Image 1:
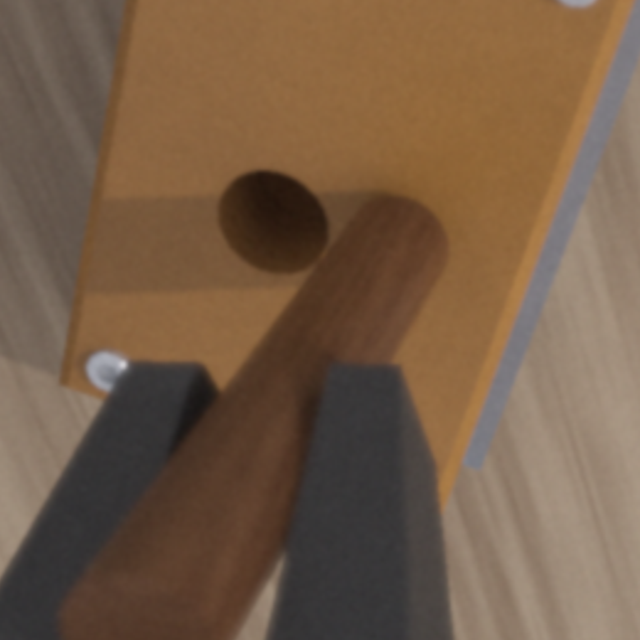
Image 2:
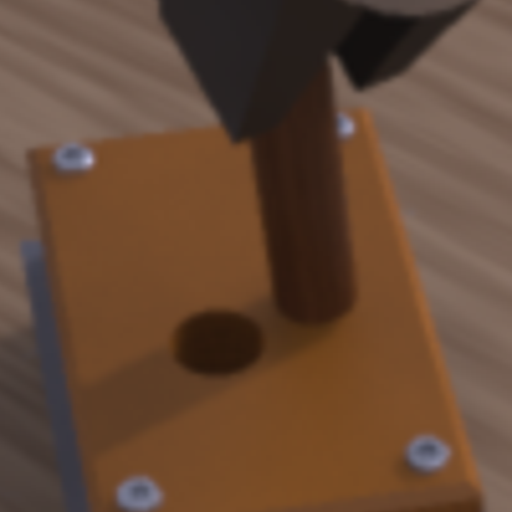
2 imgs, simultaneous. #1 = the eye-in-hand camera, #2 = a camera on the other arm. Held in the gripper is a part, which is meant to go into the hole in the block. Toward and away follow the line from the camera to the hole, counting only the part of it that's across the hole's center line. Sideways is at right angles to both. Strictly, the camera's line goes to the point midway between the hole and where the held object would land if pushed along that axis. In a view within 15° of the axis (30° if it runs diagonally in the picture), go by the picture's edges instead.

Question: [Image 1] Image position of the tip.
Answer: (399,243)

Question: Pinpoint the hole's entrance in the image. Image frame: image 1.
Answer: (273,223)

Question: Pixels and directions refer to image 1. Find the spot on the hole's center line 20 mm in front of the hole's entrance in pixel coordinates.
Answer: (211,314)

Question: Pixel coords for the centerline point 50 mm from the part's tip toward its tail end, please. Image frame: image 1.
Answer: (218,519)

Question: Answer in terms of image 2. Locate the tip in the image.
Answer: (315,295)

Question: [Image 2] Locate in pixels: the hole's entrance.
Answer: (217,342)

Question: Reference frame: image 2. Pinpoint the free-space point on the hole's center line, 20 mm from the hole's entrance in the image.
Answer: (200,200)

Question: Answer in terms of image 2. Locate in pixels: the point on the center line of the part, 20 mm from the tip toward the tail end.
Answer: (295,151)

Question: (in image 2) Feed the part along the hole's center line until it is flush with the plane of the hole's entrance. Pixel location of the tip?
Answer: (316,306)

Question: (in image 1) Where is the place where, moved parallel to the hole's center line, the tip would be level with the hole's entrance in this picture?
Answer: (402,236)

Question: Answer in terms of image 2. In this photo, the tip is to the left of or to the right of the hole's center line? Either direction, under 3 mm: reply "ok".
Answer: Right

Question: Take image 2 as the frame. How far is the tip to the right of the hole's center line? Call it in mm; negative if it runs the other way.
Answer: +11.8

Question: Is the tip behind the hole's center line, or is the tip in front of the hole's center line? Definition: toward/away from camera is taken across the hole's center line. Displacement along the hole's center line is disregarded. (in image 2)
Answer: Behind

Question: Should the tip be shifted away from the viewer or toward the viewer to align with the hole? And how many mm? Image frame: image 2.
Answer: Toward, 5.0 mm

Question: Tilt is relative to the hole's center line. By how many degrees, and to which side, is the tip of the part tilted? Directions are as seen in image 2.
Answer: 3° to the right

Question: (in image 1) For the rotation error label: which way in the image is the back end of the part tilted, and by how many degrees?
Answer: Left, 3°

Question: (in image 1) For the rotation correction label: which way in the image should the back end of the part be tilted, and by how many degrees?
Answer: Right, 3°
